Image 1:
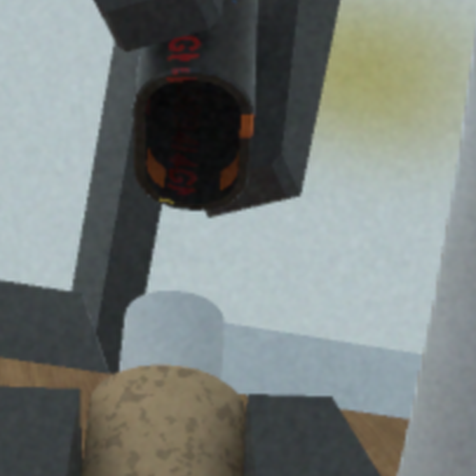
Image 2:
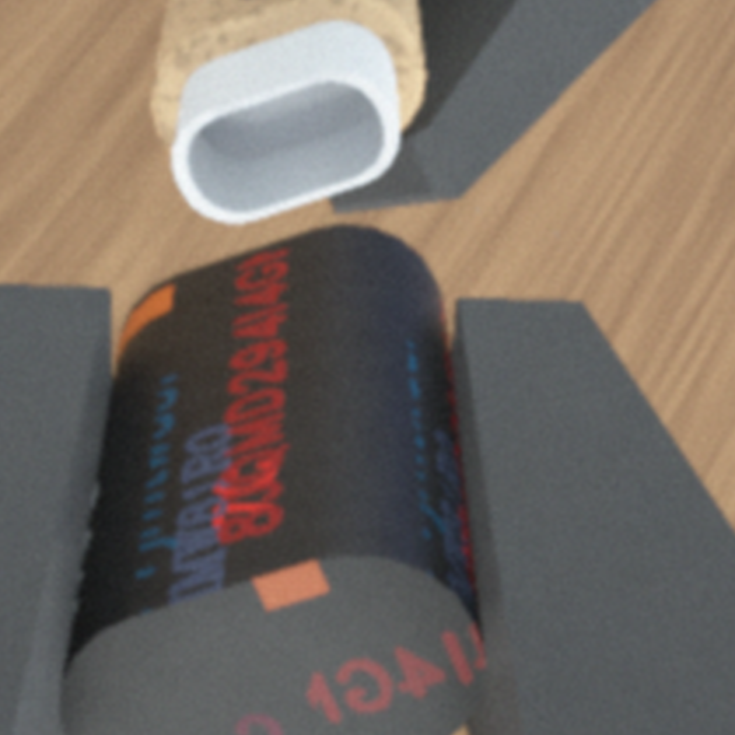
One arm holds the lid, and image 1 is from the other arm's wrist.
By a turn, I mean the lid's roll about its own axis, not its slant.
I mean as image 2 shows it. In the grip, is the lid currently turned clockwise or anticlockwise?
anticlockwise

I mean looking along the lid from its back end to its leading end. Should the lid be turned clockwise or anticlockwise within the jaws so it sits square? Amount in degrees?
clockwise, 22 deg

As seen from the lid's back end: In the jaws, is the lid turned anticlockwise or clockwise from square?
anticlockwise

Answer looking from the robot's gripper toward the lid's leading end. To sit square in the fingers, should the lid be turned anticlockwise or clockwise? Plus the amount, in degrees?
clockwise, 22 deg
